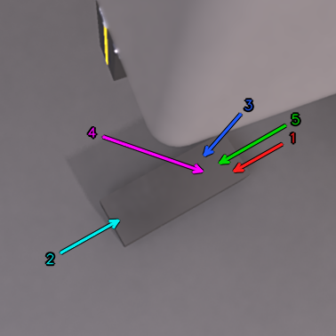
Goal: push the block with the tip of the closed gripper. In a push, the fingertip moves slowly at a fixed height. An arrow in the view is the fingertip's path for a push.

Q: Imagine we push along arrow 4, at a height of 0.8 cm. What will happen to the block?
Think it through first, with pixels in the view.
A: The push goes from (103, 136) to (201, 171).
In the view, it goes mostly right.
The center of mass is at (173, 189).
The push's line passes above the center of mass.
Pushing right, above the center of mass, turns it clockwise.
Answer: It slides, and turns clockwise by about 20° (seen from above).
